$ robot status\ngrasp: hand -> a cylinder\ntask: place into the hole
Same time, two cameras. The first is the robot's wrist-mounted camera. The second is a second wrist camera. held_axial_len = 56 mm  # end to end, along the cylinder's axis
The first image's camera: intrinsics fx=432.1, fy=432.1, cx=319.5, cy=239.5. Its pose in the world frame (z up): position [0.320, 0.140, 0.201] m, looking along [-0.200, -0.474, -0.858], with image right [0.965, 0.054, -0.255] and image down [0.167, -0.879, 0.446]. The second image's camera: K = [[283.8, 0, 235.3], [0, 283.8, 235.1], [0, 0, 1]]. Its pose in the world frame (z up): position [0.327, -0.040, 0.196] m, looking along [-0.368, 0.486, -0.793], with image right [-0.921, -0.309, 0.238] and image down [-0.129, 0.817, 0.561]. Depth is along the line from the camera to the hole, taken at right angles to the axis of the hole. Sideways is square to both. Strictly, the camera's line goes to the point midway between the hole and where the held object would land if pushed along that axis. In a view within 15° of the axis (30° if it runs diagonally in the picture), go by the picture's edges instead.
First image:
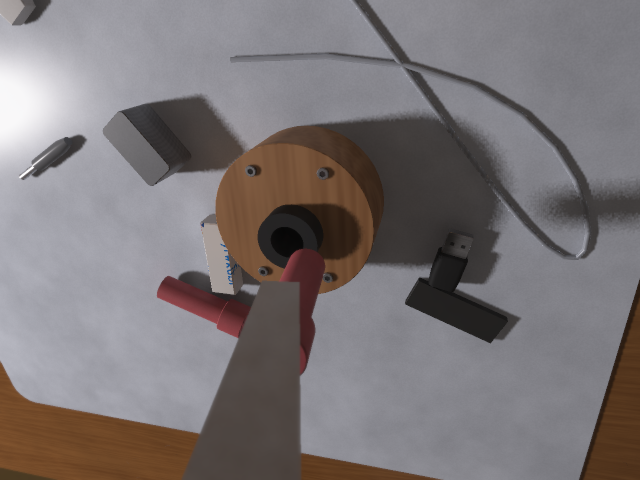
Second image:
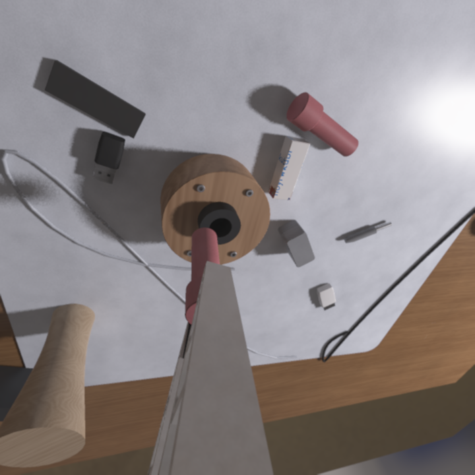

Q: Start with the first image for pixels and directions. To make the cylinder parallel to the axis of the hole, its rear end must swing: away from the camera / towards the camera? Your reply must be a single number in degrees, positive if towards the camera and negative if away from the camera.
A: -6

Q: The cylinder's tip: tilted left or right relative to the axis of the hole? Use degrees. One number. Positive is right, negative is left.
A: -4

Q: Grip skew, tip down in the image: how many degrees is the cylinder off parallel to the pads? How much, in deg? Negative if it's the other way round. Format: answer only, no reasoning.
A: 4

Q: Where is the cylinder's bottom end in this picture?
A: (306, 265)

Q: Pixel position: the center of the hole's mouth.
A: (286, 242)

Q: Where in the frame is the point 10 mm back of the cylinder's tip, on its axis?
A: (302, 277)

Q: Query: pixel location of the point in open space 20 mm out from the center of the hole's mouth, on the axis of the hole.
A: (270, 265)

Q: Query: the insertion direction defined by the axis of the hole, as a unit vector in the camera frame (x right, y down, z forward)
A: [0.26, -0.45, 0.86]

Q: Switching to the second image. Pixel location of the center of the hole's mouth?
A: (220, 227)

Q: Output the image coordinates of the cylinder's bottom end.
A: (204, 238)

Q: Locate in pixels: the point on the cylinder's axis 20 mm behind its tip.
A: (205, 260)

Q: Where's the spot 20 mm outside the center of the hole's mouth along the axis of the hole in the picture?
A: (227, 245)

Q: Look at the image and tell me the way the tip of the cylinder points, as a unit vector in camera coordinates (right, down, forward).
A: [-0.12, -0.59, 0.80]

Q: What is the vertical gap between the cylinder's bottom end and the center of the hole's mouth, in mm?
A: 15.0 mm

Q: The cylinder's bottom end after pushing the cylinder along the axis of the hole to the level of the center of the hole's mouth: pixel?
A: (200, 224)

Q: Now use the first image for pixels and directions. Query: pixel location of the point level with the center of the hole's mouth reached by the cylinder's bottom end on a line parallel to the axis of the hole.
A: (316, 248)

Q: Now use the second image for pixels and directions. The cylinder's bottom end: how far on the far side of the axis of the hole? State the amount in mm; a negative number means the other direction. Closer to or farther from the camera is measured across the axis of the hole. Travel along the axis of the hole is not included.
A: -7.0

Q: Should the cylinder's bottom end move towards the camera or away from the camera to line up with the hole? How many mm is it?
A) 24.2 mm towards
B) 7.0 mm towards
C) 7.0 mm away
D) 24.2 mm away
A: C
